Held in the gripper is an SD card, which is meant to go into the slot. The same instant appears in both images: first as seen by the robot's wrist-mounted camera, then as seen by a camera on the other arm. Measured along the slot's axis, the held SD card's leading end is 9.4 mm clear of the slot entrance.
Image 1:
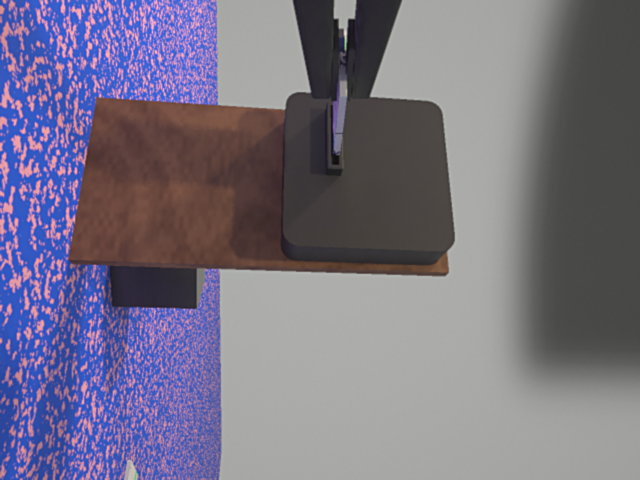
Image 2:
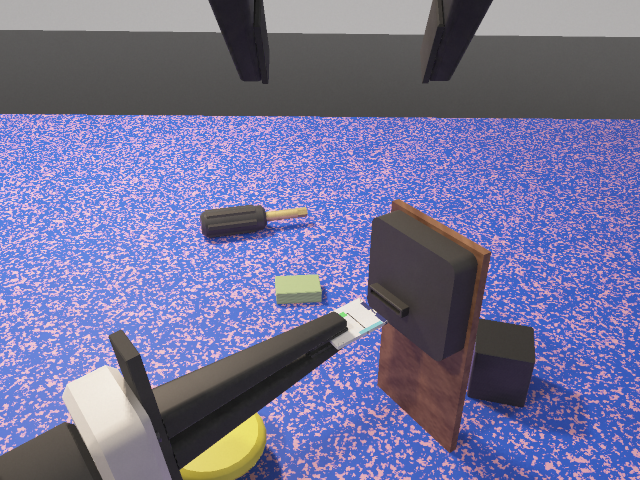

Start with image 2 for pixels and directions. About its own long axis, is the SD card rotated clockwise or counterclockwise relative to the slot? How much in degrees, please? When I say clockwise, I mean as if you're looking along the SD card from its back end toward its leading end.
0 degrees
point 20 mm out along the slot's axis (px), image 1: (343,100)

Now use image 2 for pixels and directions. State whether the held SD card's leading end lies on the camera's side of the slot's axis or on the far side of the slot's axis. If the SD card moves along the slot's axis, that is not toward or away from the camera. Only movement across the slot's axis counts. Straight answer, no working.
camera's side
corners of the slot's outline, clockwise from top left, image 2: (370,288), (399,310), (399,315), (370,292)
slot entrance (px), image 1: (335,134)
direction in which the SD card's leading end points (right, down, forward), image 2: [0.82, -0.35, 0.45]
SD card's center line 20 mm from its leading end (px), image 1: (339,87)
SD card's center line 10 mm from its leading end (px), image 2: (358,318)

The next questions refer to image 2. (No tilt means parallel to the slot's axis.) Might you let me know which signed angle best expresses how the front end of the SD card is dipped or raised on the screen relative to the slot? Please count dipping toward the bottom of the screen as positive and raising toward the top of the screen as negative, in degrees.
-4°

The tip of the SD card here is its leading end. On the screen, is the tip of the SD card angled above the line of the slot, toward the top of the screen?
Yes
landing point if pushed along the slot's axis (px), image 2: (386,304)
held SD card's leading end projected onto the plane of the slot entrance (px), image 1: (332,138)

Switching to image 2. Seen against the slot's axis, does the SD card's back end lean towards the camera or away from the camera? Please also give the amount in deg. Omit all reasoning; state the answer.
4 degrees away

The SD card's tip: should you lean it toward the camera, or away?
away
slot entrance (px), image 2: (384,301)
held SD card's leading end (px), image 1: (336,123)
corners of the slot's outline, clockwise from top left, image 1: (330,104), (338,105), (339,165), (331,164)

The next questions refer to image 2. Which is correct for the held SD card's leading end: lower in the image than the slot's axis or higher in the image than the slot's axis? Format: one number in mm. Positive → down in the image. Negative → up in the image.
1.9

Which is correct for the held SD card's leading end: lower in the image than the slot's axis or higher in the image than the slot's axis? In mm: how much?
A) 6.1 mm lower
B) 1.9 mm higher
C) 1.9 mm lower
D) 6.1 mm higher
C
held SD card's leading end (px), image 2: (373,310)

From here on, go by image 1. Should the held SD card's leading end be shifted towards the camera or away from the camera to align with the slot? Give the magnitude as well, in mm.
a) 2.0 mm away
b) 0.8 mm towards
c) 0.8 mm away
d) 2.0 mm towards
a

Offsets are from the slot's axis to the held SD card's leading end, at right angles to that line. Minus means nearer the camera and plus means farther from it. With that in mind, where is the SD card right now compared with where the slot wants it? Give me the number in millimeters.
-2.0 mm
